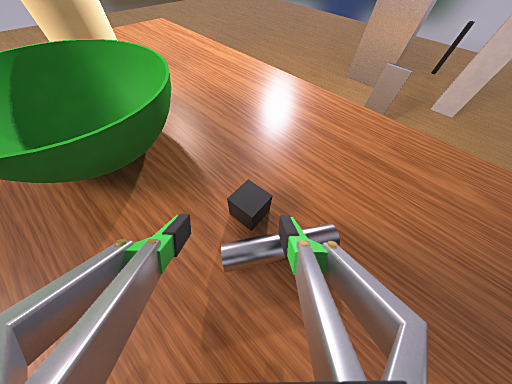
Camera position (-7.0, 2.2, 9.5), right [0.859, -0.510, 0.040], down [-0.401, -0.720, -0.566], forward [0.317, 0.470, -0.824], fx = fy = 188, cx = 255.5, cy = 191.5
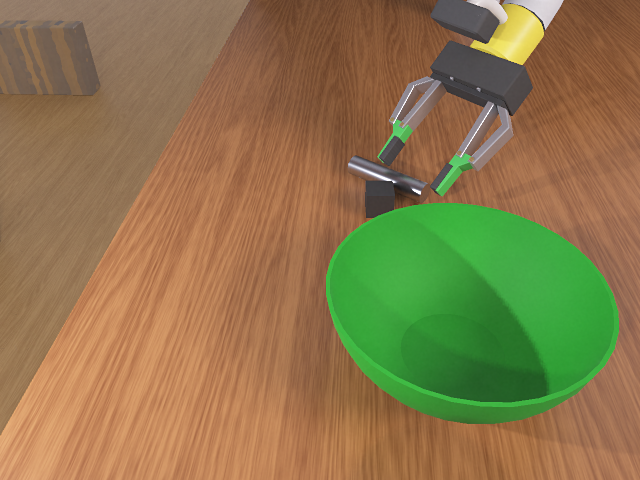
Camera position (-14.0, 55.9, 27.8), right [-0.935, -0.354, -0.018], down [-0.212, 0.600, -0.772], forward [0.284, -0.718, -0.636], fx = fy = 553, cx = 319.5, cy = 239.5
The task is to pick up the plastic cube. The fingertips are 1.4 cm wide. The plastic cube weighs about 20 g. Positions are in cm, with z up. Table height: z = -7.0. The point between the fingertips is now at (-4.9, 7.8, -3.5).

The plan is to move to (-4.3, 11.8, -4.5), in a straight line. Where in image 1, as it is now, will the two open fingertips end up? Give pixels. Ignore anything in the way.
(184, 190) and (257, 191)

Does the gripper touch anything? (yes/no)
yes

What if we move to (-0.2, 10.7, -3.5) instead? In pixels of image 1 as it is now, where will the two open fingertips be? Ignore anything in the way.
(230, 173) and (303, 175)

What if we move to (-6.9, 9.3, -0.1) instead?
(136, 194) and (245, 196)

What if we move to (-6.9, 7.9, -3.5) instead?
(163, 236) and (255, 237)
